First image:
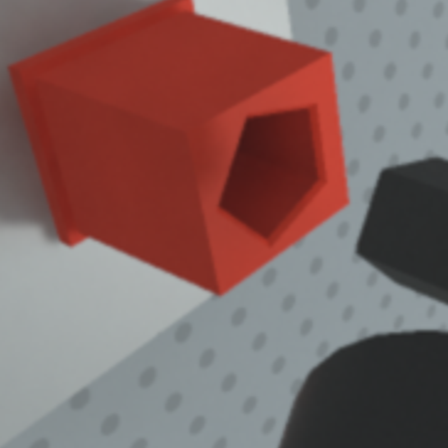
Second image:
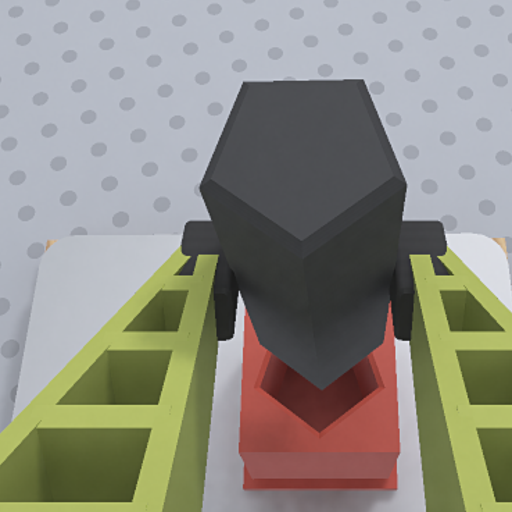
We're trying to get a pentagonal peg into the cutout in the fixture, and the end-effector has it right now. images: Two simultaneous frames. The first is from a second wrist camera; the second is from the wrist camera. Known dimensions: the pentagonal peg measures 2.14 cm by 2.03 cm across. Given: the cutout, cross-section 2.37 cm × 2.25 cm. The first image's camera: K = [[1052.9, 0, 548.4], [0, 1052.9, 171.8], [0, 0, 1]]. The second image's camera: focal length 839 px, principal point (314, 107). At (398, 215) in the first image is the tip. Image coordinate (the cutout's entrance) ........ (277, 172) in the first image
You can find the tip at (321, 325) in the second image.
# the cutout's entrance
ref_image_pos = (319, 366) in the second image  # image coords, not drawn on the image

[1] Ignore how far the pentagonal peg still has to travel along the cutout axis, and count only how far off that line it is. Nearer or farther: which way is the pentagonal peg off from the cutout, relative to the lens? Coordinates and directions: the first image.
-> Farther
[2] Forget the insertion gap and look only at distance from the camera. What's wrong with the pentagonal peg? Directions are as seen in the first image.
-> Too far from the camera.
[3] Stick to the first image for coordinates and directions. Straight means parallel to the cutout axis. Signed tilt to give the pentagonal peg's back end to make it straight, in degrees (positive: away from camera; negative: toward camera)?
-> +3°
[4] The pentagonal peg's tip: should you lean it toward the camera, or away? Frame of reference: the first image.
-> toward
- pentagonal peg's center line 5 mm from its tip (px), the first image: (422, 224)
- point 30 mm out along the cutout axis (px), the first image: (422, 225)
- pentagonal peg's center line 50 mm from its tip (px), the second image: (310, 221)
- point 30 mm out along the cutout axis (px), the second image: (318, 320)
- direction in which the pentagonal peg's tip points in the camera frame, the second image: [0.04, 0.48, 0.87]
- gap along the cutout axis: 25 mm
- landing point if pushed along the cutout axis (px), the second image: (322, 362)
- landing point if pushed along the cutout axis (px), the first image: (281, 172)
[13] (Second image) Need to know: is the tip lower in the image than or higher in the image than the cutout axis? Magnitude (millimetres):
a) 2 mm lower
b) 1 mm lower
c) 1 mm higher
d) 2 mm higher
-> c
